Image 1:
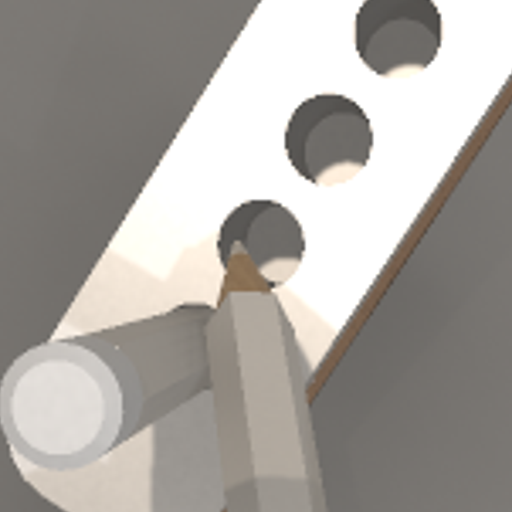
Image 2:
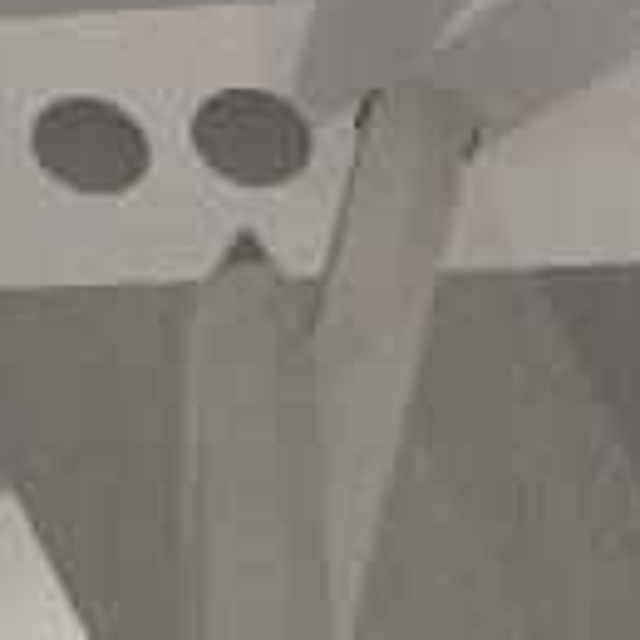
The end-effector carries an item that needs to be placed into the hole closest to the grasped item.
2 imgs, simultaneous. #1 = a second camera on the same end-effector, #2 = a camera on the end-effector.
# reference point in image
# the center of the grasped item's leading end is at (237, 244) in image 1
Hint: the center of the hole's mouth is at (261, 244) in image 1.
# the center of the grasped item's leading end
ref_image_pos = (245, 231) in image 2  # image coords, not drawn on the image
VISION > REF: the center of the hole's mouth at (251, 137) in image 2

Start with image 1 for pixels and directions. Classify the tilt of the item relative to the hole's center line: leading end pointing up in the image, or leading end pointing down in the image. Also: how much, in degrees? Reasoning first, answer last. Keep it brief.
Leading end at (237, 244)
30 mm back along its center line: (260, 402)
If it were straight, that would be at (206, 244)
The difference has a component of 159.0 px down in the image
At about 13.19 px/mm, that's 159.0 / 13.19 = 12.1 mm
Its tail end leans asin(12.1 / 30) = 24° that way, so its leading end points up in the image
=> up, 24°
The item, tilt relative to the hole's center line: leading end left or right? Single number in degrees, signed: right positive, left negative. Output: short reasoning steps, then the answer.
Leading end at (237, 244)
30 mm back along its center line: (260, 402)
If it were straight, that would be at (206, 244)
The difference has a component of 50.4 px right
At about 12.78 px/mm, that's 50.4 / 12.78 = 3.9 mm
Its tail end leans asin(3.9 / 30) = 7° that way, so its leading end points left
=> -7
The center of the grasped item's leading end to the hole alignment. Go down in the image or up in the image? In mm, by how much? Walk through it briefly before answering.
Leading end at (237, 244), hole at (261, 244)
Gap along the axis ≈ 7.8 mm
Pushed straight in, it lands at (244, 244)
Its miss has a component of 0.5 px up in the image
Scale that way ≈ 11.3 px/mm
Offset = 0.5 / 11.3 = 0.0 mm
=> 0.0 mm
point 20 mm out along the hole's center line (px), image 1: (244, 245)
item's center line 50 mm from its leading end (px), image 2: (254, 531)
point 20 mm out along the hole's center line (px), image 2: (190, 341)
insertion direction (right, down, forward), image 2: [0.20, -0.77, 0.61]
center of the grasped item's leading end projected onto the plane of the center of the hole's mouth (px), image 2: (267, 153)
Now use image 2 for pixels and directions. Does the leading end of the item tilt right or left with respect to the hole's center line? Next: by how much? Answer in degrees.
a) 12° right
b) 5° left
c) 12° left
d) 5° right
b
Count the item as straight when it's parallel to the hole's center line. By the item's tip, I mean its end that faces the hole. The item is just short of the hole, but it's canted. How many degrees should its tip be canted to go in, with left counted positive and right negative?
-5°
